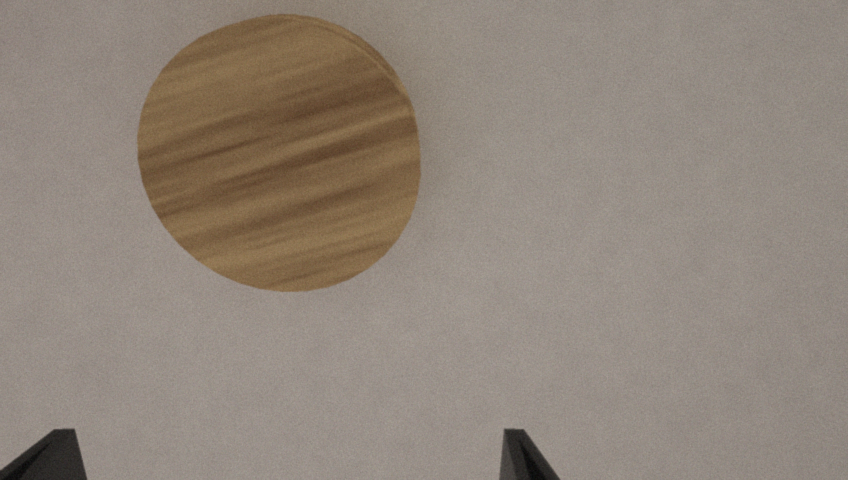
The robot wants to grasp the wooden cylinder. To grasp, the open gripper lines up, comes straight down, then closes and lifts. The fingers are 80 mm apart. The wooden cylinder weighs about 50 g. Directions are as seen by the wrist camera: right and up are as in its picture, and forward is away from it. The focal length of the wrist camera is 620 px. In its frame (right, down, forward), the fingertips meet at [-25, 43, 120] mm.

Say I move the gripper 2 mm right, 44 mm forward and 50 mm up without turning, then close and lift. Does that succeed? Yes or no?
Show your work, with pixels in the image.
Open fingertips: [185, 211] and [489, 215]
Their height above the table: 16 mm
Way in: a finger hits the wooden cylinder at [179, 244].
Answer: No

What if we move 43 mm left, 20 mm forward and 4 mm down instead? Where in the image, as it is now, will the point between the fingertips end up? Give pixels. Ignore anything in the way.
[121, 446]

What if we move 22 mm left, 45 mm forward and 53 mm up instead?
[247, 201]
